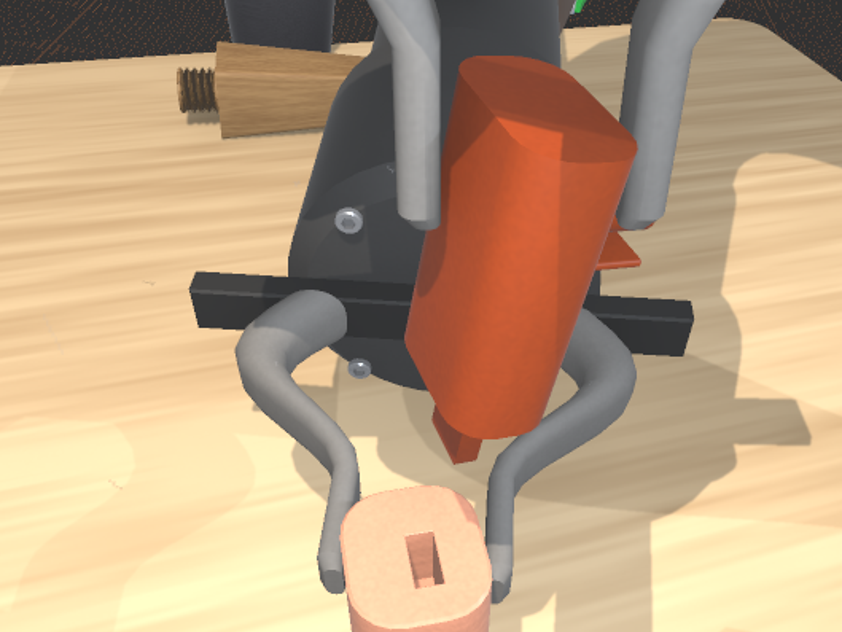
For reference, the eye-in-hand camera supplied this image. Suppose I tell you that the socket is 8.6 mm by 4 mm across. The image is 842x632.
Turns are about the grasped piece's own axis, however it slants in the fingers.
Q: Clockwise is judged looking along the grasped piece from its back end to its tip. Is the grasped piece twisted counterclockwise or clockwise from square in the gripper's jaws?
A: counterclockwise

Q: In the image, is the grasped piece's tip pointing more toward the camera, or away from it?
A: away
